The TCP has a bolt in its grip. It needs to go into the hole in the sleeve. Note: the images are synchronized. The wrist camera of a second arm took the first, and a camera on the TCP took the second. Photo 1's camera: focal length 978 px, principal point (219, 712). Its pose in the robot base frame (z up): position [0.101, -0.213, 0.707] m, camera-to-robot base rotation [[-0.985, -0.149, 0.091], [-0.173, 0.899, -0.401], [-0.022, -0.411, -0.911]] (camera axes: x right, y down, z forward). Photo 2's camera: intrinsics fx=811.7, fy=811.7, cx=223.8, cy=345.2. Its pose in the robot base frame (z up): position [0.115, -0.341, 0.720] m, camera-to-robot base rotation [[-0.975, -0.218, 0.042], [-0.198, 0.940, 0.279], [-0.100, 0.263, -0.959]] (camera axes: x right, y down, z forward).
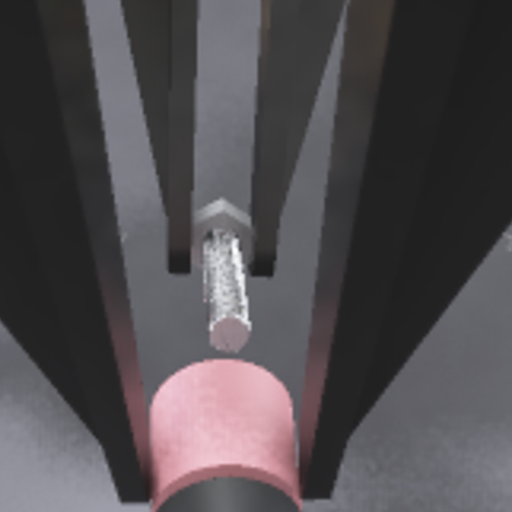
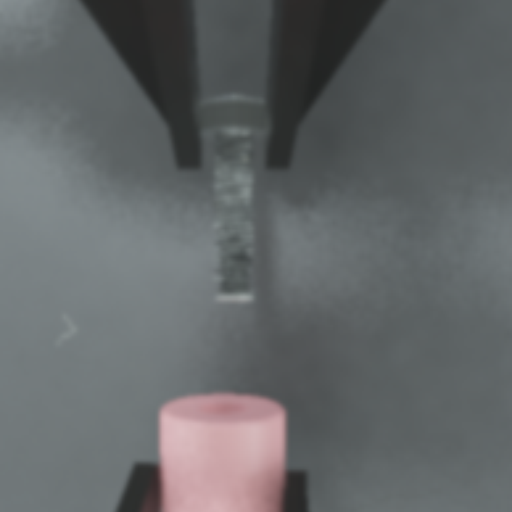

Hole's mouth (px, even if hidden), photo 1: (221, 414)
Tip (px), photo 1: (229, 334)
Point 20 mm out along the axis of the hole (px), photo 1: (215, 313)
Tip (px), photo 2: (234, 299)
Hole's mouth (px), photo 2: (222, 408)
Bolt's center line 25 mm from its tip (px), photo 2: (233, 126)
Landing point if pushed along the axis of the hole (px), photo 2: (234, 407)
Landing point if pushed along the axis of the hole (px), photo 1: (234, 417)
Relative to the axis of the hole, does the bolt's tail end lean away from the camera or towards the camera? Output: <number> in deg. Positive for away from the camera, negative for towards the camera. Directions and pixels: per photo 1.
+7
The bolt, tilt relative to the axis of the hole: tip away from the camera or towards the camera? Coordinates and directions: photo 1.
Towards
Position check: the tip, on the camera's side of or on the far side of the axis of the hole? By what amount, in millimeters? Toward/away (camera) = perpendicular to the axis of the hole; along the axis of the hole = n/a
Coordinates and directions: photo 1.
Far side, 1 mm
